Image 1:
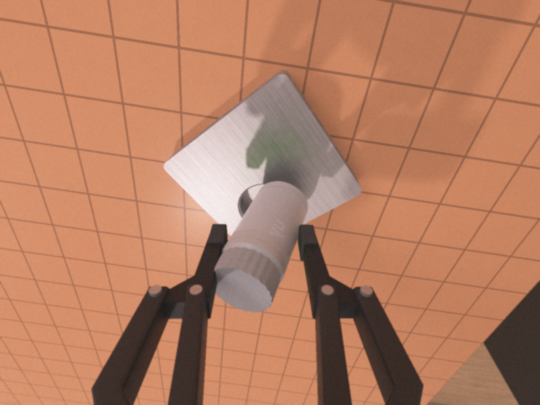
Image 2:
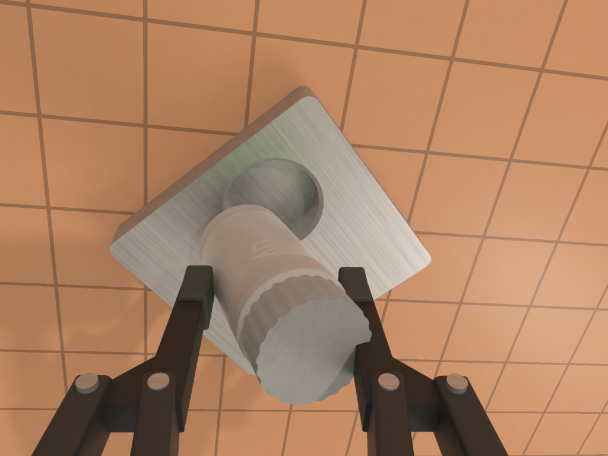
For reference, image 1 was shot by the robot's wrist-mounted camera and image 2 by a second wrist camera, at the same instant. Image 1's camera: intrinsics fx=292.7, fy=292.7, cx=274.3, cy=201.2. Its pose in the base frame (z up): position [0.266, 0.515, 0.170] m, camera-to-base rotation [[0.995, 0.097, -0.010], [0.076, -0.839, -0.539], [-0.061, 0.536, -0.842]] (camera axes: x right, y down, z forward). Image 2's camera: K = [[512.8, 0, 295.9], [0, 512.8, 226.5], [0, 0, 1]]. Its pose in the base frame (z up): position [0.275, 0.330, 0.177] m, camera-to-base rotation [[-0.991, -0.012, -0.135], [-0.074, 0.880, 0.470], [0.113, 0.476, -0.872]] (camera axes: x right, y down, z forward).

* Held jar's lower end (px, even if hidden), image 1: (283,201)
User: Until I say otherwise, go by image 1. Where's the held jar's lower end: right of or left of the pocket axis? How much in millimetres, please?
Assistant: Right, 11 mm
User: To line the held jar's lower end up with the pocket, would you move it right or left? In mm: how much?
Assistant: Left, 11 mm
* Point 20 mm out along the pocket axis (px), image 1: (262,226)
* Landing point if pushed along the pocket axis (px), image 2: (241,233)
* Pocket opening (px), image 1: (265,208)
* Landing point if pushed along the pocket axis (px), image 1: (283,194)
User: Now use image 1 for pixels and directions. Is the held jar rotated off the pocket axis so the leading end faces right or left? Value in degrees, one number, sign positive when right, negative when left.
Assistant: 14
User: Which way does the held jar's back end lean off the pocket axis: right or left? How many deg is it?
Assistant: Left, 14°
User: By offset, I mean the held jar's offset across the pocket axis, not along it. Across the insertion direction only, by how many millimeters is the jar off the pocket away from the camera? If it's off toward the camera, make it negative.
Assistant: -12 mm
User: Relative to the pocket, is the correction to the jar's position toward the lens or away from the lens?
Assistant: Away from the lens
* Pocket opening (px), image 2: (273,205)
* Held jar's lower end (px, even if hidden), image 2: (242,245)
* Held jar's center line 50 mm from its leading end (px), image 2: (292,319)
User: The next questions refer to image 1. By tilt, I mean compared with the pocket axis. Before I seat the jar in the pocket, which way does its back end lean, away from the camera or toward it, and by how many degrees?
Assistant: Away from the camera, by 7 degrees.
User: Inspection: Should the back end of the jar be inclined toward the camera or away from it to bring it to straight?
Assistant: The back end should be inclined 7° toward the camera.
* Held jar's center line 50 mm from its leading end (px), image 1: (252,263)
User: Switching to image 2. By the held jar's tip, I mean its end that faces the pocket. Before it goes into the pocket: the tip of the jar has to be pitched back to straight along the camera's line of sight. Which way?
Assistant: Toward the lens
